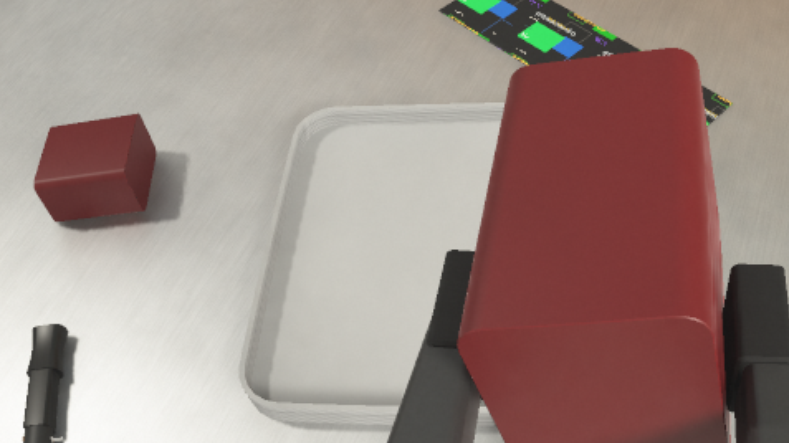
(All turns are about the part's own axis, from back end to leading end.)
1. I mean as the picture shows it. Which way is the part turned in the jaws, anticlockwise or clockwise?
Anticlockwise
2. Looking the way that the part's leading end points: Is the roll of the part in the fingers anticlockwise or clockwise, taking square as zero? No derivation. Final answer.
Anticlockwise
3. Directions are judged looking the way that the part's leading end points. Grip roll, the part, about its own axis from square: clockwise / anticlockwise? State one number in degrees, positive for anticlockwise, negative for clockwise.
11
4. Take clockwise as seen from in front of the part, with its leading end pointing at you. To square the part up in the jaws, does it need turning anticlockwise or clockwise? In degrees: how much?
Anticlockwise, 11°
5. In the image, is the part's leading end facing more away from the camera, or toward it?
Away
